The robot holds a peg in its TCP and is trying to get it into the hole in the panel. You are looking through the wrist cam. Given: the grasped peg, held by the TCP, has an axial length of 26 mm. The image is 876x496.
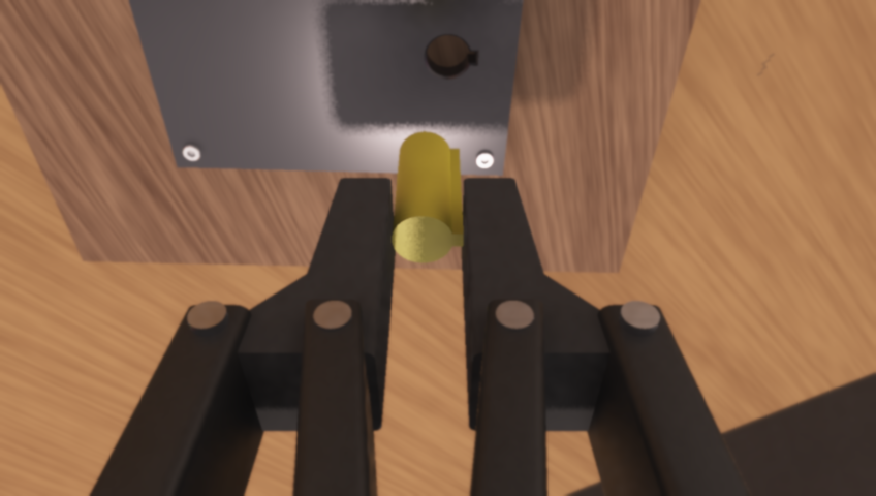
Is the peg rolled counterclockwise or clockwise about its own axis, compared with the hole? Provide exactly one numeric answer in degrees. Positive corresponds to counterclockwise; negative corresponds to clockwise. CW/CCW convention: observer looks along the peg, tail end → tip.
2

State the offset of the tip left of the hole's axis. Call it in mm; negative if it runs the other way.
5

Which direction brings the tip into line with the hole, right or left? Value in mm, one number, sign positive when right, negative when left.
5

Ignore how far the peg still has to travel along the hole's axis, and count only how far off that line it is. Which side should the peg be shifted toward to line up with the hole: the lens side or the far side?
the lens side

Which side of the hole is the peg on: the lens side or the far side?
the far side

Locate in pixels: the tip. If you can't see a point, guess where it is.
[425, 153]

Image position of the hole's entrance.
[447, 57]

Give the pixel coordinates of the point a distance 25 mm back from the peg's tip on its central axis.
[422, 236]

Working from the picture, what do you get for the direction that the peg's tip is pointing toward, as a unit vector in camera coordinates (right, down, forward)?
[0.00, -0.66, 0.75]

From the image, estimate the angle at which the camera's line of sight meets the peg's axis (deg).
33 deg

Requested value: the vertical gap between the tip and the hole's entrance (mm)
40 mm

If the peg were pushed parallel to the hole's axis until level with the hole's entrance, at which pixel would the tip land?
[427, 63]

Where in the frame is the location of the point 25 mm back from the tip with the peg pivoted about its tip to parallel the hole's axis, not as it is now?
[422, 236]
